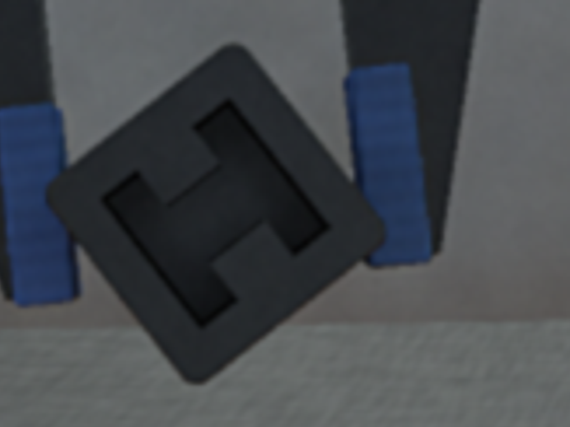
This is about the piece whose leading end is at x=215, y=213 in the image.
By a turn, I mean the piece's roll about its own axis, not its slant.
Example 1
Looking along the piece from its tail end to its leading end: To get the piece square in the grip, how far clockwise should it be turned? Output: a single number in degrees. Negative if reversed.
-32
